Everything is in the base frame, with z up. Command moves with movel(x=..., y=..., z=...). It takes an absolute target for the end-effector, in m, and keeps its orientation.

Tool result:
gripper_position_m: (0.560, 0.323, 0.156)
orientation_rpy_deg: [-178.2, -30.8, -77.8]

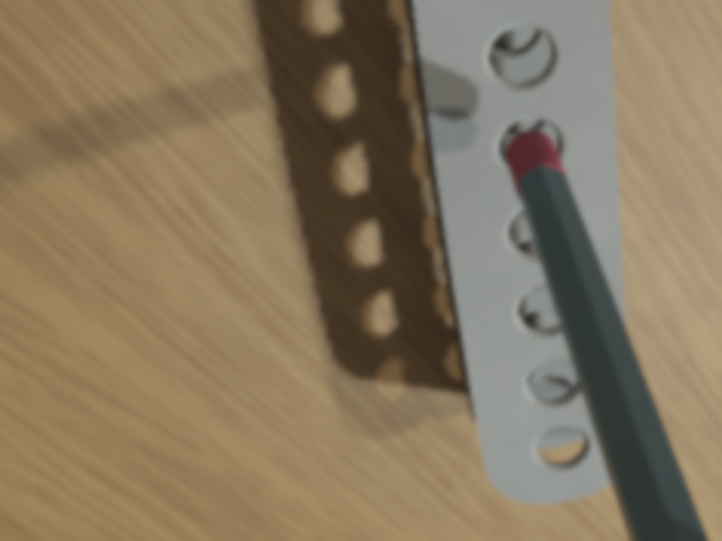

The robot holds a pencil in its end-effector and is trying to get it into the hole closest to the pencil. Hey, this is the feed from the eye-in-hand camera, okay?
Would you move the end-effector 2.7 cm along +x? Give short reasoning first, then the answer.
Now at (0.560, 0.323, 0.156)
Move by (0.027, 0.000, 0.000)
x: 0.560 + 0.027 = 0.587
y: 0.323 + 0.000 = 0.323
z: 0.156 + 0.000 = 0.156
Answer: movel(x=0.587, y=0.323, z=0.156)
